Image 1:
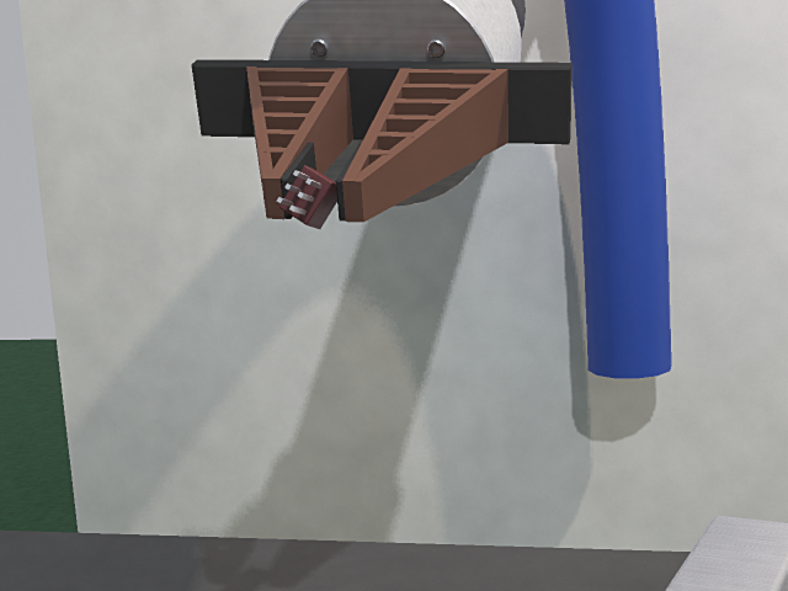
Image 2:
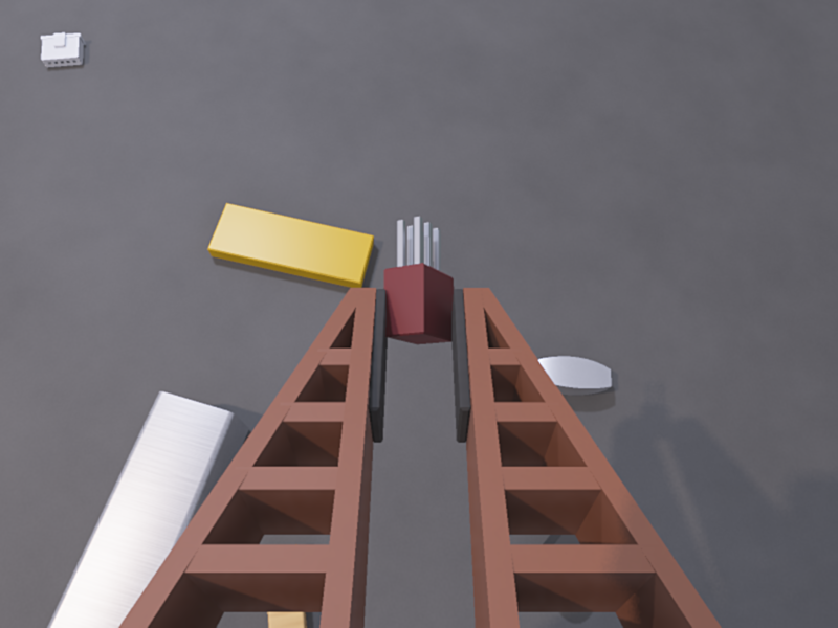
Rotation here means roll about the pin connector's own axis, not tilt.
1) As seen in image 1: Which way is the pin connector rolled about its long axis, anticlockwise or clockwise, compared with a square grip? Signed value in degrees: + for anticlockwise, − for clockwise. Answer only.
-29.5

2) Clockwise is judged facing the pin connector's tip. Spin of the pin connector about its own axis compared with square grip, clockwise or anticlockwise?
Clockwise
